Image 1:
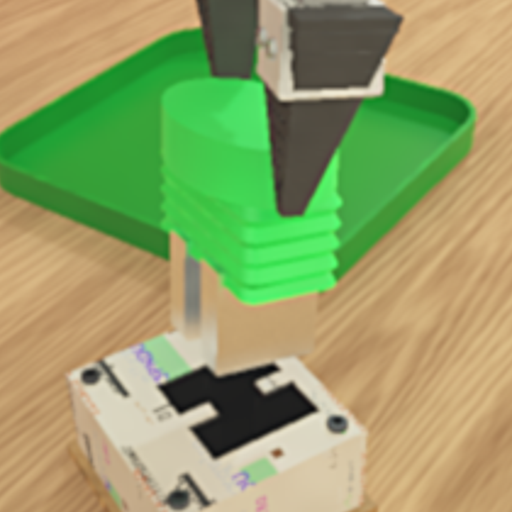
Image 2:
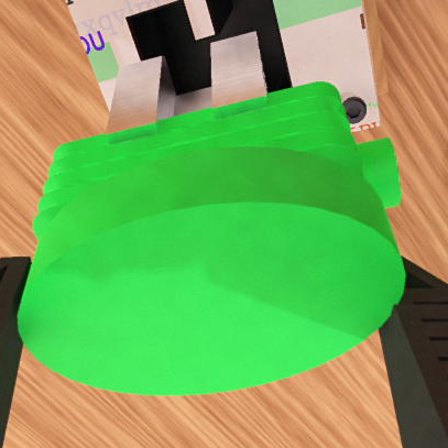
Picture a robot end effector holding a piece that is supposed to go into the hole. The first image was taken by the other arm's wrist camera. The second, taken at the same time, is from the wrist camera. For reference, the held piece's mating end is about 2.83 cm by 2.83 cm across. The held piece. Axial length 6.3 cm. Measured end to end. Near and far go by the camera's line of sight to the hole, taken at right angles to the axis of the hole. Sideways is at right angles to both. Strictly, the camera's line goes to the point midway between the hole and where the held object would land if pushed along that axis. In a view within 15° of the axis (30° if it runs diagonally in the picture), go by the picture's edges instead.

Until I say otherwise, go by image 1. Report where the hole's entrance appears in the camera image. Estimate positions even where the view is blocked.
(236,398)
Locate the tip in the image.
(240,339)
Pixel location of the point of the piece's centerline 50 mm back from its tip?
(246,162)
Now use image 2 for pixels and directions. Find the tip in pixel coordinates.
(203,110)
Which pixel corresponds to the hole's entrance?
(214,70)
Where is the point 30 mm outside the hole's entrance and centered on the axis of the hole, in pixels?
(192,117)
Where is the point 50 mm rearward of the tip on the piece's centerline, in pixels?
(204,256)
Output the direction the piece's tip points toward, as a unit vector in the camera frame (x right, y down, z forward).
[0.00, -0.71, 0.70]
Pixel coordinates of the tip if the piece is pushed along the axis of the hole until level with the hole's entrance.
(217,79)
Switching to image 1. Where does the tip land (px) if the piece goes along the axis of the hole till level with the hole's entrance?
(243,394)
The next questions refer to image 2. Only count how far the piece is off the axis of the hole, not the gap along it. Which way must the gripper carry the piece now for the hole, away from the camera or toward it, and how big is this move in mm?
Toward the camera, 1.7 mm.
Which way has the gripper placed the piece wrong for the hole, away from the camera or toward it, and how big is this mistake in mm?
Away from the camera, 1.7 mm.
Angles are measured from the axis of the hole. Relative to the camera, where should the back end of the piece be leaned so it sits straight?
Toward the camera
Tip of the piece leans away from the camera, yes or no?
No
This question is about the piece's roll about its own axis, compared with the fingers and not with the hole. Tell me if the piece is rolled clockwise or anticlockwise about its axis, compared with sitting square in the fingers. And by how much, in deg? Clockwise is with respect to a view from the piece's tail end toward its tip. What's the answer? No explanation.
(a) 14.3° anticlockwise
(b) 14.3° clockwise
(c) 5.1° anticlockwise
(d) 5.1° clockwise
a
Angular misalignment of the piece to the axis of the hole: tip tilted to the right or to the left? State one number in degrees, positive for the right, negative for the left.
-11.3
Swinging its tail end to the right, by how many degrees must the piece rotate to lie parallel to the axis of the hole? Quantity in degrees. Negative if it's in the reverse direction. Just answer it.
-11.3
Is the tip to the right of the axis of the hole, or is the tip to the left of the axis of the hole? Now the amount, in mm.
right, 1.5 mm
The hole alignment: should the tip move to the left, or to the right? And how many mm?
left, 1.5 mm
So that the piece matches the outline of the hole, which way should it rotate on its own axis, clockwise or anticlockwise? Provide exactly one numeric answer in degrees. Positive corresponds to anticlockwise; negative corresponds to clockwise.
3.9
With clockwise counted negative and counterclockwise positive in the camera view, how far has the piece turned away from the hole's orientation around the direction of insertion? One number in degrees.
-3.9°
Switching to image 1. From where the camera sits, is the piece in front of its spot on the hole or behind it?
behind
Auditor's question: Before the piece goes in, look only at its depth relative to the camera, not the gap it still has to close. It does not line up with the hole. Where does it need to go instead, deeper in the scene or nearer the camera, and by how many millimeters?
Nearer the camera, 1.1 mm
